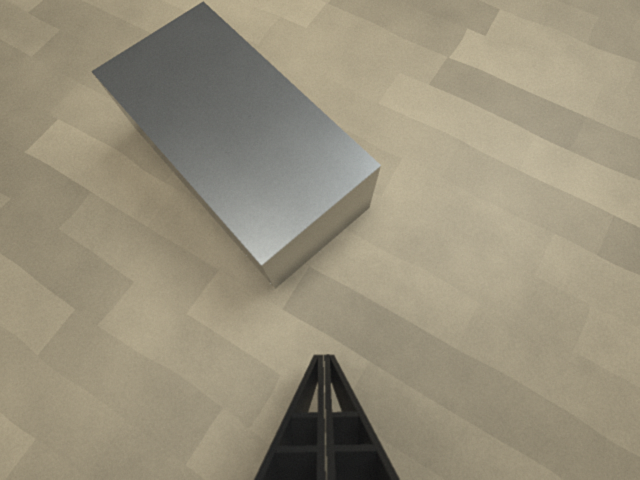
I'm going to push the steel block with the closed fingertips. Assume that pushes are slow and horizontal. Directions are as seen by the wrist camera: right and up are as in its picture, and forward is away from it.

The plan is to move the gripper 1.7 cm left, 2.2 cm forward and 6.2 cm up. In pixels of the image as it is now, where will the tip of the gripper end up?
[278, 182]

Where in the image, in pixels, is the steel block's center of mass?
[239, 144]

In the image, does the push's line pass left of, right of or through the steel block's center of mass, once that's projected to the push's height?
Right of it

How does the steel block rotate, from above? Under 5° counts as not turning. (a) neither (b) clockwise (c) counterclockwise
c
